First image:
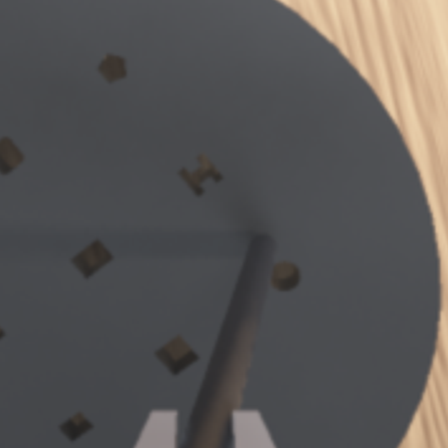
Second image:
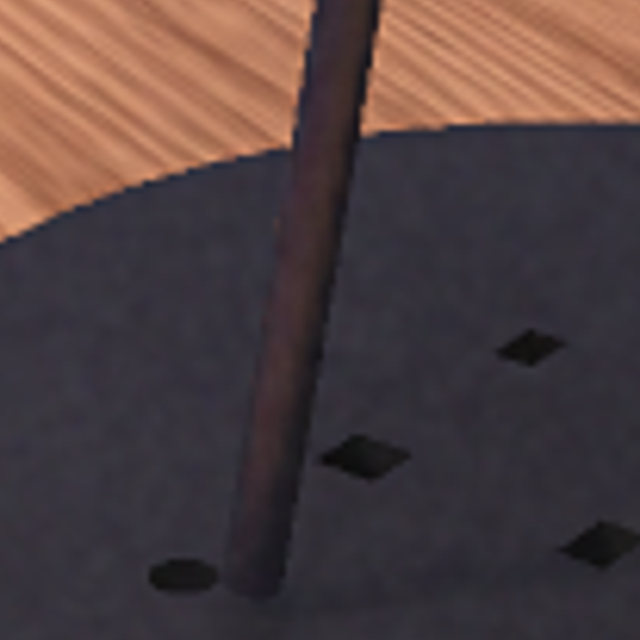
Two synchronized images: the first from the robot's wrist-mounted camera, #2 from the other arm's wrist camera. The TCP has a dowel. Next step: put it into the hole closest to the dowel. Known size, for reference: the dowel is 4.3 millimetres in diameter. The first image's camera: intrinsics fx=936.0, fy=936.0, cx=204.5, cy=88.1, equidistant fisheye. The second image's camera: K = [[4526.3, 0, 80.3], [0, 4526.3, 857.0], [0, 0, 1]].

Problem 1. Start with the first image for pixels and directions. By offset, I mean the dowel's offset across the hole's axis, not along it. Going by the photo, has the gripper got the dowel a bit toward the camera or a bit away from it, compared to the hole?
A bit toward the camera, 6.0 mm.

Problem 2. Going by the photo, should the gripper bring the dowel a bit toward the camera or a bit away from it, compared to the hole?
A bit away from the camera, 6.0 mm.

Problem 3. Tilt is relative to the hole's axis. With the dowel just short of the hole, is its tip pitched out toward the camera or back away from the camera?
Back away from the camera

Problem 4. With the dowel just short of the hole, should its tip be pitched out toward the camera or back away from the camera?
Out toward the camera

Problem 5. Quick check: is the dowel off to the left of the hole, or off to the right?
It's off to the left.

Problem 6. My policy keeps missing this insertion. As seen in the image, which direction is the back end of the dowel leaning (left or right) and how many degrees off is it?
Left, 8 degrees
